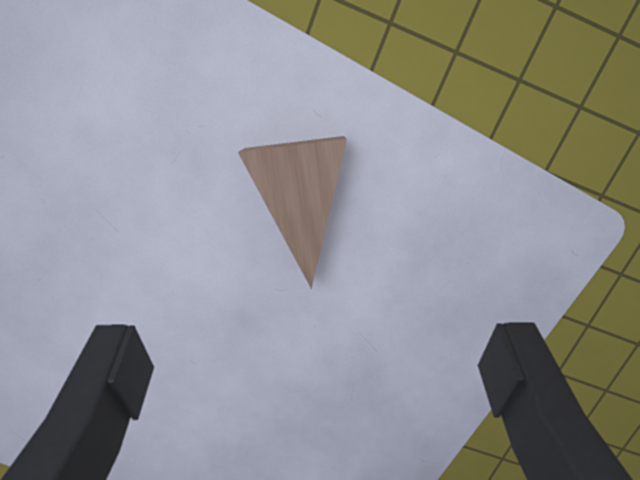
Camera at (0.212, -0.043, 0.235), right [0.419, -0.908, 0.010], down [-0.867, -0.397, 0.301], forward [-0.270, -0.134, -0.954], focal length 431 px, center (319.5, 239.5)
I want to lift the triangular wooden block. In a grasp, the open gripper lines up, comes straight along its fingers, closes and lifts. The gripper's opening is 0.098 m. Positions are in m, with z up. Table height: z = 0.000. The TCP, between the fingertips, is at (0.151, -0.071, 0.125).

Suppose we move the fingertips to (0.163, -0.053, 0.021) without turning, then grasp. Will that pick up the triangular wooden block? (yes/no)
no

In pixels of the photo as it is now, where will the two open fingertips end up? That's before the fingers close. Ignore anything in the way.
(197, 204) and (390, 204)

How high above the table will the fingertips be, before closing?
0.021 m

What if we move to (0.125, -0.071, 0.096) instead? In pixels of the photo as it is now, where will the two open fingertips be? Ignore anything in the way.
(153, 361) and (418, 360)
